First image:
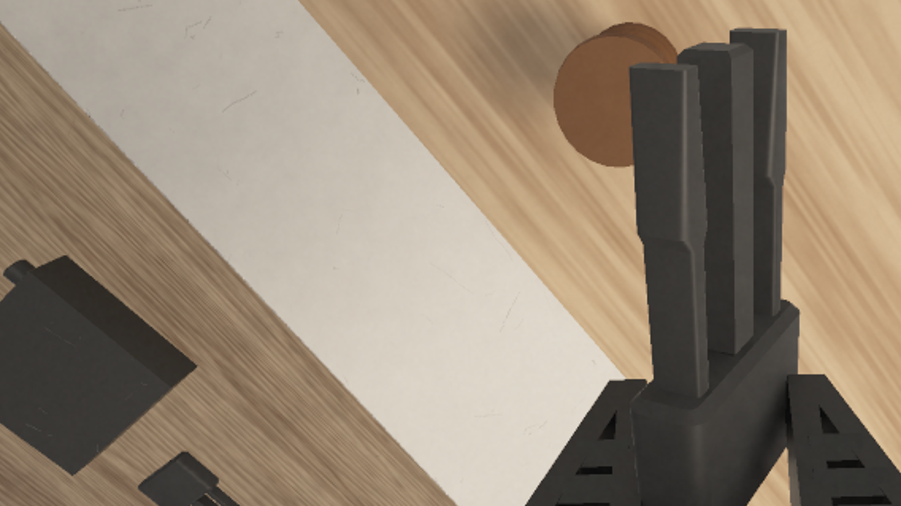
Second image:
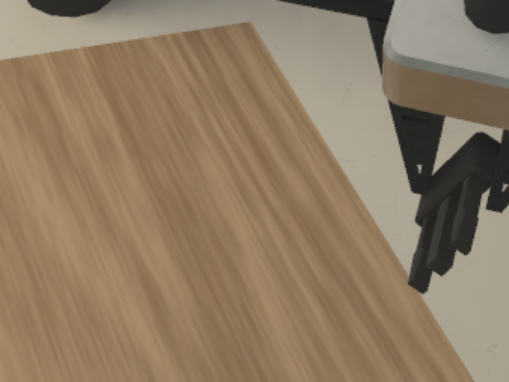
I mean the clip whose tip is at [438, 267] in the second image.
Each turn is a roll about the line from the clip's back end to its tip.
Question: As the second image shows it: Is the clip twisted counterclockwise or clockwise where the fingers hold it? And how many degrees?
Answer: 27° clockwise

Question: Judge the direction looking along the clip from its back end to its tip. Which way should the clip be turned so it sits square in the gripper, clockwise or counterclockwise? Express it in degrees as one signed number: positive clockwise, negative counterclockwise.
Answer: 27

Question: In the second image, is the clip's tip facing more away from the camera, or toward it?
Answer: toward
